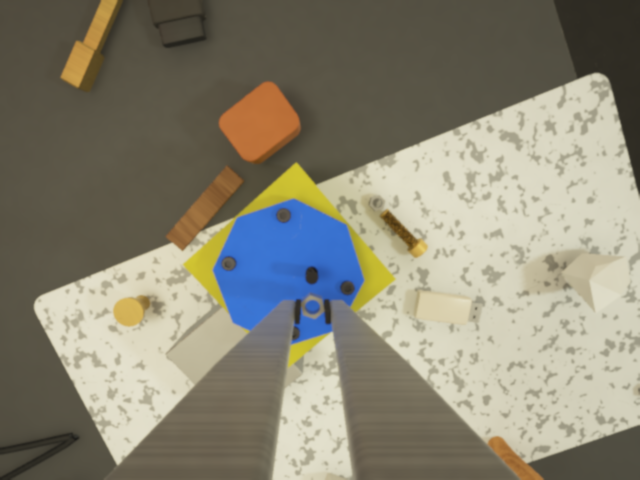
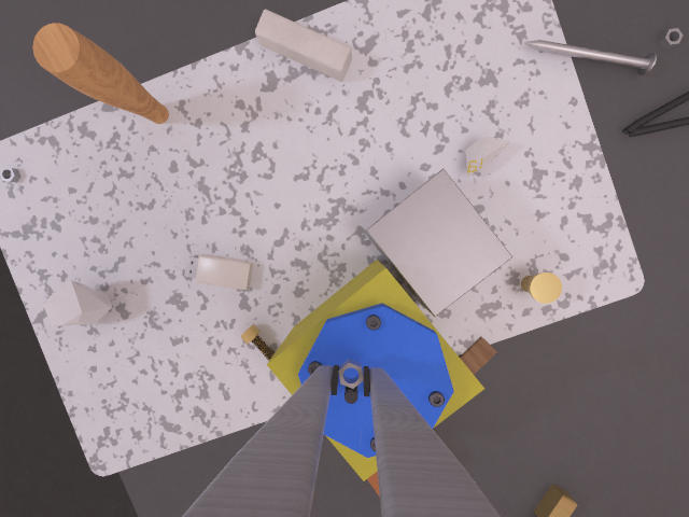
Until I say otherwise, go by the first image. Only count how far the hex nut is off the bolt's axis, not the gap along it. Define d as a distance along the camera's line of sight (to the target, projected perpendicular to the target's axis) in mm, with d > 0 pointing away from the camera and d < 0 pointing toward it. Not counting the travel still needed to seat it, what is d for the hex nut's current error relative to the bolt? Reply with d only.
12
